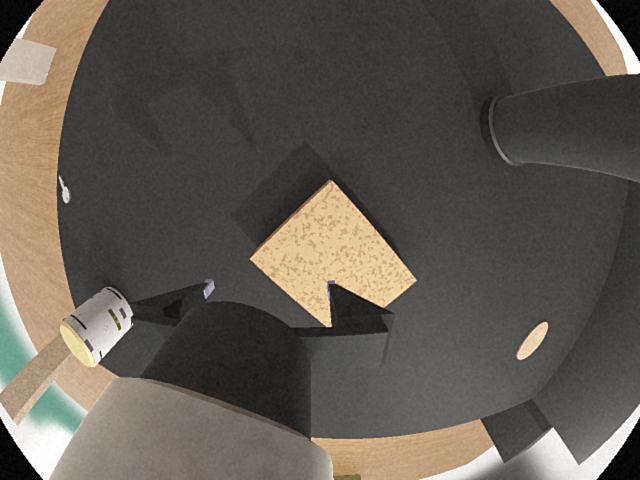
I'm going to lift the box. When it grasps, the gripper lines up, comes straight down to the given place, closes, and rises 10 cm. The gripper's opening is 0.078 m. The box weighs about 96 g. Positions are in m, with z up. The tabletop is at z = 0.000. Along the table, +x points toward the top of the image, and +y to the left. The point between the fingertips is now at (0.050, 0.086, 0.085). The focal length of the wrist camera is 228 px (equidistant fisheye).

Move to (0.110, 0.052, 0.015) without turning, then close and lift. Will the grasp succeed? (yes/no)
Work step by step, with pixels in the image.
Open fingertips: (272, 187) and (359, 186)
Their height above the table: 0.015 m
Way in: clear.
The fingers overlap it by 0.016 m from their tips.
They meet a corner or a slope.
That's too steep for friction to hold.
Answer: no
